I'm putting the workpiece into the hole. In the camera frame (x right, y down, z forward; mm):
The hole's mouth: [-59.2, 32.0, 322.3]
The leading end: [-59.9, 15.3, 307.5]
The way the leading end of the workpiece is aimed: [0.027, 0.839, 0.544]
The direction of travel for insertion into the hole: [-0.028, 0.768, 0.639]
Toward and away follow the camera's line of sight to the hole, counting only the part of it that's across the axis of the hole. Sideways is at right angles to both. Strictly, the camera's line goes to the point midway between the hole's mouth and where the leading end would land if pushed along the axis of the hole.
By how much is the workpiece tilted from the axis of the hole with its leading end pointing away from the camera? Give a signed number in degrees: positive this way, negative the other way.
-7
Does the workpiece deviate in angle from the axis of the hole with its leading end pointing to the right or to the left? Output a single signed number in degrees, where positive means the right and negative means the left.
1
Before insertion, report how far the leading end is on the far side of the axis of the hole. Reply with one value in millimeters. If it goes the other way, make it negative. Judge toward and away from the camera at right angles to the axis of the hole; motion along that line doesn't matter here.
0
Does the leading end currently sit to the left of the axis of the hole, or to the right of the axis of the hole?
Left
